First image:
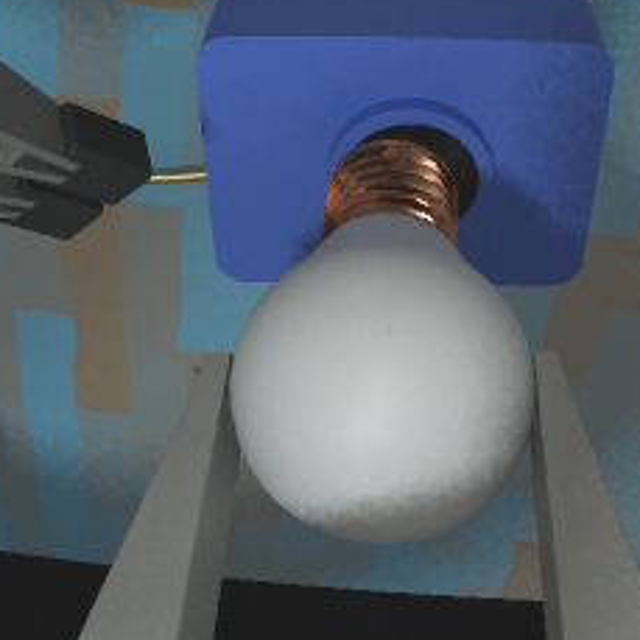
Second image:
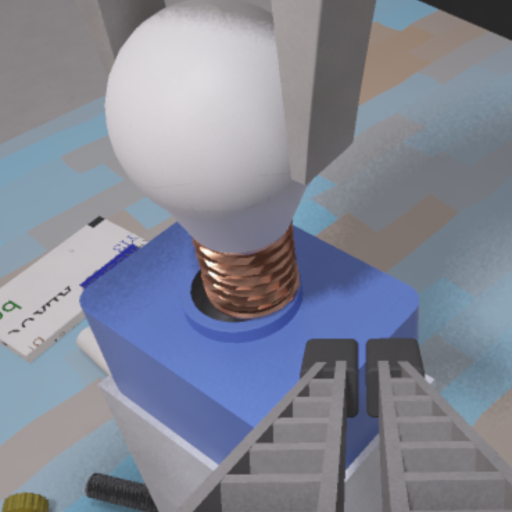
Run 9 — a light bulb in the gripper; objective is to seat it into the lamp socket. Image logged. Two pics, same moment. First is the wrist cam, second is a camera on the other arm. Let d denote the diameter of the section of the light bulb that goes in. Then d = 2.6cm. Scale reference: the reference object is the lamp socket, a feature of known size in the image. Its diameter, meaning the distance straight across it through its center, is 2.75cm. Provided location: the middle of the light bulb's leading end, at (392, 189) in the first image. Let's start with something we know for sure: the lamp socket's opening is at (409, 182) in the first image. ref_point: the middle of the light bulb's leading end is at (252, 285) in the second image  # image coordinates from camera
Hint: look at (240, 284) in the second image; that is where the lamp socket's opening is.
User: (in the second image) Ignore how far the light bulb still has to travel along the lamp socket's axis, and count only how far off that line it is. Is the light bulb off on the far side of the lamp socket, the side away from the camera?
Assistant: No
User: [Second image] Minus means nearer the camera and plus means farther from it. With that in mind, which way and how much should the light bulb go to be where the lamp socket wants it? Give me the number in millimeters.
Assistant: +2 mm
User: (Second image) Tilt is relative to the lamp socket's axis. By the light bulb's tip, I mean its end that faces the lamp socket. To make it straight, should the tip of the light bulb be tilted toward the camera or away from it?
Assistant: The tip should be tilted 2° toward the camera.
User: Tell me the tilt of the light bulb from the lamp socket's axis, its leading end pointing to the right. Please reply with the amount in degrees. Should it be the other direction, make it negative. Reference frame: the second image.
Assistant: -1
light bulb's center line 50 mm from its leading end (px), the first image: (383, 365)
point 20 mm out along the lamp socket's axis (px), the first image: (411, 244)
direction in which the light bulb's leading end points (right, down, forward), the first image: [-0.02, -0.66, 0.75]
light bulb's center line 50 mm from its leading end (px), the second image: (225, 136)
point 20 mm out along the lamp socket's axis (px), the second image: (229, 230)
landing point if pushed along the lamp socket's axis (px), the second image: (253, 287)
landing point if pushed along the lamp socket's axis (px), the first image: (392, 187)
